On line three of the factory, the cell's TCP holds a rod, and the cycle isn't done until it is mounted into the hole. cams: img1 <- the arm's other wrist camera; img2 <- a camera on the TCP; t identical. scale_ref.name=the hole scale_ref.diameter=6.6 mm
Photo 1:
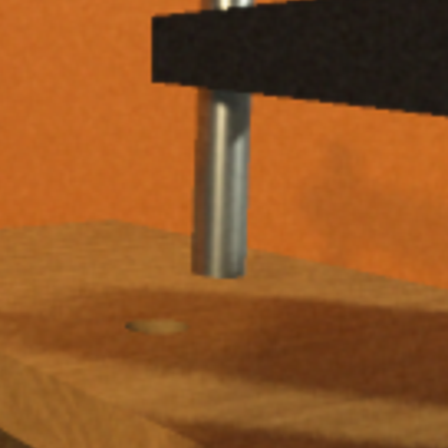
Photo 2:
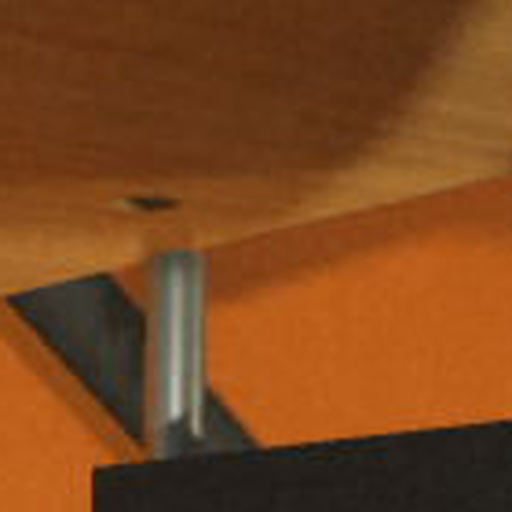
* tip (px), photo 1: (218, 273)
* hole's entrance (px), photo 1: (156, 326)
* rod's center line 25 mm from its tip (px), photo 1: (226, 19)
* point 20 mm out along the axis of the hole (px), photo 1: (155, 131)
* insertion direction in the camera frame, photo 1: [0.00, 1.00, -0.02]
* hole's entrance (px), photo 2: (146, 204)
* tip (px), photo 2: (176, 257)
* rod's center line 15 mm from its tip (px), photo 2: (174, 424)
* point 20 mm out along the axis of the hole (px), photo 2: (145, 414)
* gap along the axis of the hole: 6.4 mm
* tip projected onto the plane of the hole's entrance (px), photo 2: (177, 185)
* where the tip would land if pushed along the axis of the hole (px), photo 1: (218, 338)
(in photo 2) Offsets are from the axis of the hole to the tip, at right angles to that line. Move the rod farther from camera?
Yes
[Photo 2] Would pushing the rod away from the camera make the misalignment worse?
No
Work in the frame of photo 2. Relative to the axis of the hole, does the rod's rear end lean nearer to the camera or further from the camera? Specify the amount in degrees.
nearer, 2.4°
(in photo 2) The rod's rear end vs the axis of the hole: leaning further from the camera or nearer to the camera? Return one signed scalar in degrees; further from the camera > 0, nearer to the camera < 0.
-2.4
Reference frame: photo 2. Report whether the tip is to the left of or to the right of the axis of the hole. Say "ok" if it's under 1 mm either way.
right
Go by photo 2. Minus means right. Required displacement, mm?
2.8 mm
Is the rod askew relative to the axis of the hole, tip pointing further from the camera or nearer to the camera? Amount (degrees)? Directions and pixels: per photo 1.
further, 0.4°
